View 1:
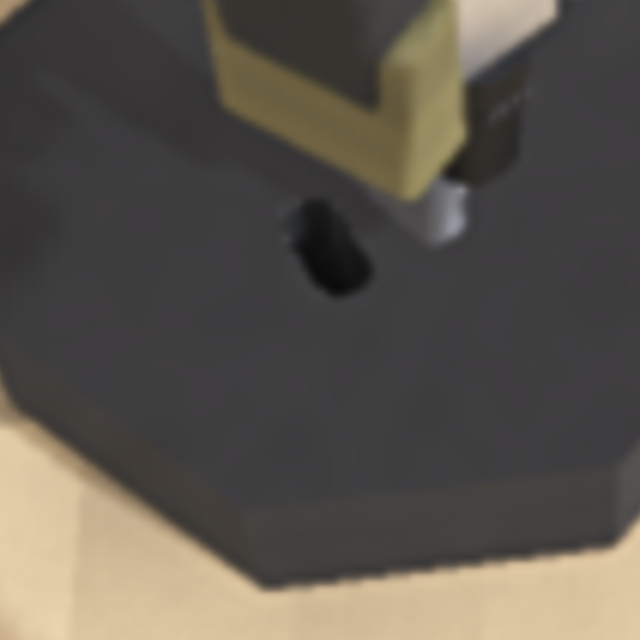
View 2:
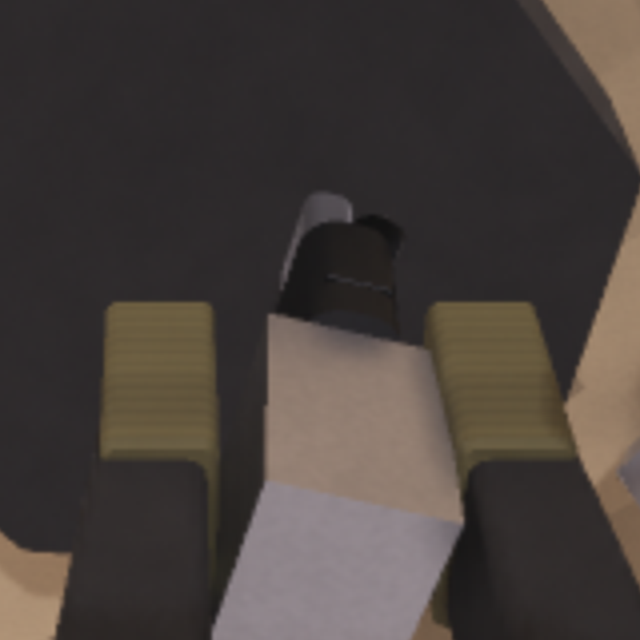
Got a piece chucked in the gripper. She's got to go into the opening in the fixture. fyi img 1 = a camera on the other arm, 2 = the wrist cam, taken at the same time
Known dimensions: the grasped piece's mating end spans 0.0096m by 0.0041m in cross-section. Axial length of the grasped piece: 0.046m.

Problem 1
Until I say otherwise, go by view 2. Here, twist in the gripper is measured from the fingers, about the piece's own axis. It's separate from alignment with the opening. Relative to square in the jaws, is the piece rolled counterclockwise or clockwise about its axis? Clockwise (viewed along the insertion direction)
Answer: Clockwise
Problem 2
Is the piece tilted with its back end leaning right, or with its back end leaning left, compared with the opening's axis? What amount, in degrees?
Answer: Left, 2°
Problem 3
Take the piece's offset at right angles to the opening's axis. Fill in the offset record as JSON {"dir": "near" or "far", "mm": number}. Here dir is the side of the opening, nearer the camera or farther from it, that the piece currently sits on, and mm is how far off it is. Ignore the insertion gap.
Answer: {"dir": "near", "mm": 7}
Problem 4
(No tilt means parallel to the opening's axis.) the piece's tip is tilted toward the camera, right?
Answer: no
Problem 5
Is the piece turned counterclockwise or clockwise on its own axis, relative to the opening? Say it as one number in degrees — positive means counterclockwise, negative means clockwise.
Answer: 15
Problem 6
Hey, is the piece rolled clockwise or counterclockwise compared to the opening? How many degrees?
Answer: Counterclockwise, 15°
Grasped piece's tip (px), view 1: (412, 206)
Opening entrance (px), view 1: (325, 247)
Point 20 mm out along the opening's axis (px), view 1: (303, 106)
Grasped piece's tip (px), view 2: (316, 239)
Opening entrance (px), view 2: (355, 264)
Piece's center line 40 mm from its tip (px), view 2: (325, 535)
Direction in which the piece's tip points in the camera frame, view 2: [0.06, -0.60, 0.80]
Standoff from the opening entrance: 6 mm
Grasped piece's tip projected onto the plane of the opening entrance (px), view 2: (312, 203)
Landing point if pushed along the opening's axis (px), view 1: (416, 244)
